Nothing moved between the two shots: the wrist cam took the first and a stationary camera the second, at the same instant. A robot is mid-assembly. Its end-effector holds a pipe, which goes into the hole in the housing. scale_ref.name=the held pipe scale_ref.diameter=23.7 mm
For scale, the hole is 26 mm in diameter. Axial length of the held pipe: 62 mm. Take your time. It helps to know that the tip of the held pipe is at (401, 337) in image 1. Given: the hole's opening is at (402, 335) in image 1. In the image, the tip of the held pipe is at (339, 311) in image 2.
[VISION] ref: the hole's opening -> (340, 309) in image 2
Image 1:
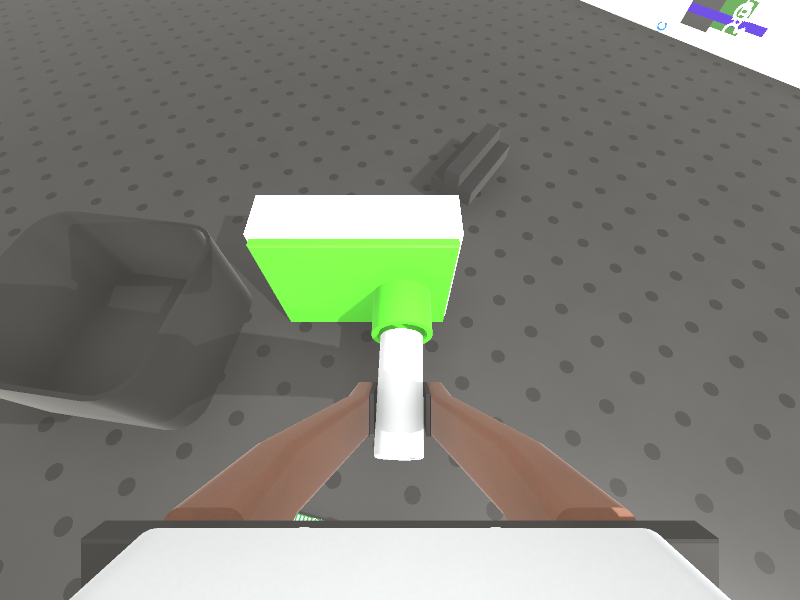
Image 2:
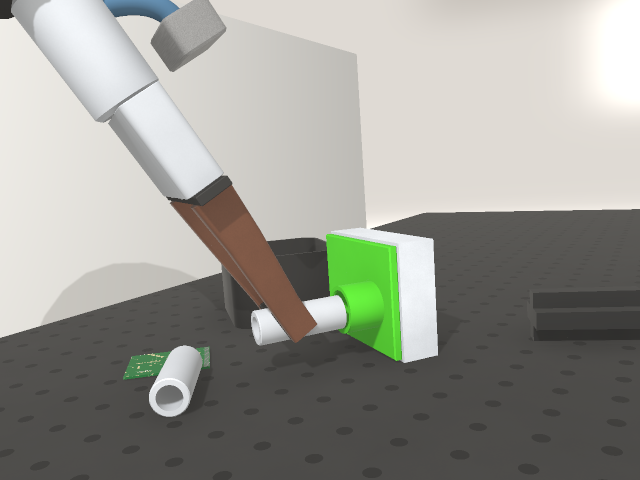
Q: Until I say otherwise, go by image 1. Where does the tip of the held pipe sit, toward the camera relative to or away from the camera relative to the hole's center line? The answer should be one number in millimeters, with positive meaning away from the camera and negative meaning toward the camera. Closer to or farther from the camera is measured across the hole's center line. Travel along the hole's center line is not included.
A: 1.3

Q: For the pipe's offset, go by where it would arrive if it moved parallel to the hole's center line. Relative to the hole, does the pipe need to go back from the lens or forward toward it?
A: Forward toward the lens, 1.3 mm.

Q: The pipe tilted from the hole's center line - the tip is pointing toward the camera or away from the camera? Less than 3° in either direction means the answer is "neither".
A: neither

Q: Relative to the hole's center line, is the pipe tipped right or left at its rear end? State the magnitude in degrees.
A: Left, 1°

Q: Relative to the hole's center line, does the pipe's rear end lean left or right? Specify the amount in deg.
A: Left, 1°
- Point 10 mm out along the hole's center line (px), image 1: (402, 352)
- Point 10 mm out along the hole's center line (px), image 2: (327, 312)
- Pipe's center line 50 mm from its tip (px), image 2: (272, 325)
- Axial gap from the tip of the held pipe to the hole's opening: 0.6 mm
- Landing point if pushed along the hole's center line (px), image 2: (340, 311)
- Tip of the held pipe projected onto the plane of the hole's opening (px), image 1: (401, 336)
